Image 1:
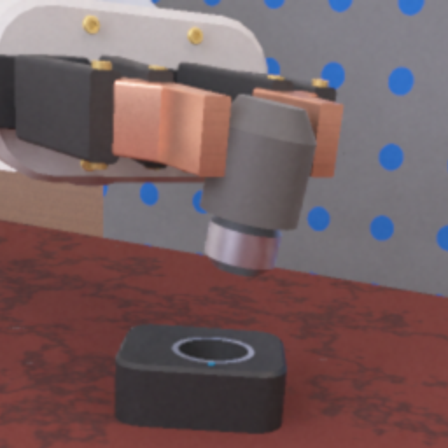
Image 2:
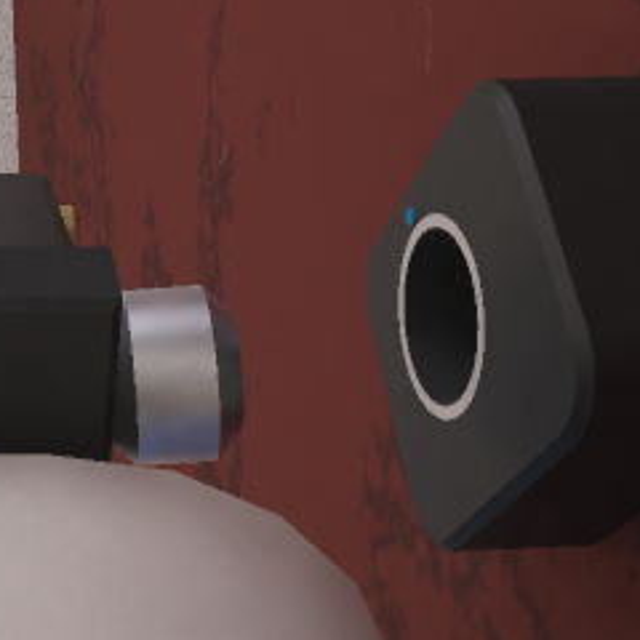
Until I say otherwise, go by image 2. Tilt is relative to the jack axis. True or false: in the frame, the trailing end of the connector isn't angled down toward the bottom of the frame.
False
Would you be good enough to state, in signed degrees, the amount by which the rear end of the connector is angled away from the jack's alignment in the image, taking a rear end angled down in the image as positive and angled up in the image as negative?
+2°
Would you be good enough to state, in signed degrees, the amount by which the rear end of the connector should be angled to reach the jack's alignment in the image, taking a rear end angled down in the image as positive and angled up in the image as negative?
-2°
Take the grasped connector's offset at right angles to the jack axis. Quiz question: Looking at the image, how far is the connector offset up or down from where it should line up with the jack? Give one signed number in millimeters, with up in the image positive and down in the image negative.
-5.1 mm
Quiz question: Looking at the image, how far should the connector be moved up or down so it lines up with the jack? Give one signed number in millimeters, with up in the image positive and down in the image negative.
+5.1 mm
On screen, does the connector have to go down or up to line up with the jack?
Up
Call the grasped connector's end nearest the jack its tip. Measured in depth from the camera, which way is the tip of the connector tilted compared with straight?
Toward the camera
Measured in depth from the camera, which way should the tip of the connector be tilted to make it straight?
Away from the camera
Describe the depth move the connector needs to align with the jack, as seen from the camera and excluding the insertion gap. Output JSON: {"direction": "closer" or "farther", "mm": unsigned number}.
{"direction": "closer", "mm": 3.2}
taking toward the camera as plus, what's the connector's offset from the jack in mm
-3.2 mm
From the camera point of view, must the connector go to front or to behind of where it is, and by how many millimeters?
To front, 3.2 mm
